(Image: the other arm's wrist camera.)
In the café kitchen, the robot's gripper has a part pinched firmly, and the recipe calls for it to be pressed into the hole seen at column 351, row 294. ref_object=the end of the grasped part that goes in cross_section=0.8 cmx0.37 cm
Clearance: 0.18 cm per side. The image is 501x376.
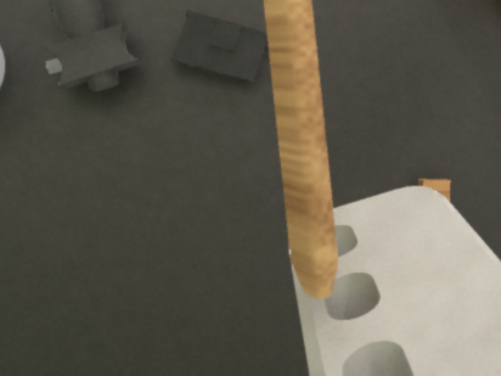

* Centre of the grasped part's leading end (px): [317, 291]
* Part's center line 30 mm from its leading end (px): [293, 58]
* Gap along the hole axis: 4.7 mm
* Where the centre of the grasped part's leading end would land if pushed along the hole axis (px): [324, 325]
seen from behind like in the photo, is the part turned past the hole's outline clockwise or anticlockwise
anticlockwise
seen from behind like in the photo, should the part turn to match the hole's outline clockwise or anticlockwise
clockwise
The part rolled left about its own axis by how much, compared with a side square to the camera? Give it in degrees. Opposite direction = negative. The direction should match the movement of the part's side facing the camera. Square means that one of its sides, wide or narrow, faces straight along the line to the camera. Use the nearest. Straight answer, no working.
-29
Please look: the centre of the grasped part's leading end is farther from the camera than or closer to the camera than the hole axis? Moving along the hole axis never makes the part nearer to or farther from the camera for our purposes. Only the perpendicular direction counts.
Closer
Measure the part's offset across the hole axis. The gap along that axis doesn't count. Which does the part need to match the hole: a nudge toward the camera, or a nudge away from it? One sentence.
It needs a nudge away from the camera.
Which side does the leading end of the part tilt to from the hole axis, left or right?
Left
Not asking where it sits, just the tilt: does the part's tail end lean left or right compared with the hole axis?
Right
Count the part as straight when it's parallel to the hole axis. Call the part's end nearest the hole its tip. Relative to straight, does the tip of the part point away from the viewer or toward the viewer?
toward
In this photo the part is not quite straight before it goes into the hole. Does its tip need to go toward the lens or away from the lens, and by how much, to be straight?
Away from the lens, 5°
